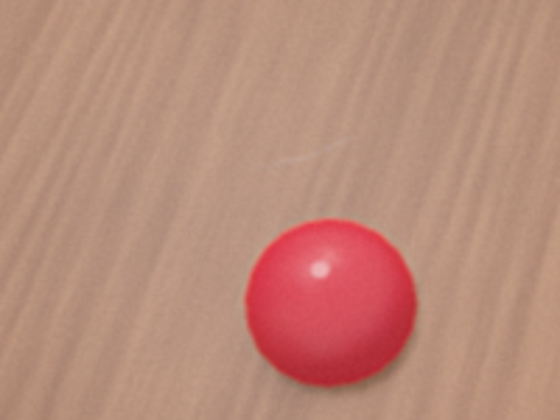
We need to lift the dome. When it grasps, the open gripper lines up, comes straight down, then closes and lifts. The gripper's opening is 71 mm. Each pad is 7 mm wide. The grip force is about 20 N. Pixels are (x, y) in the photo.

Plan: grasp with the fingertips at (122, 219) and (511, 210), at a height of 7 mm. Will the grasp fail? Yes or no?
Yes
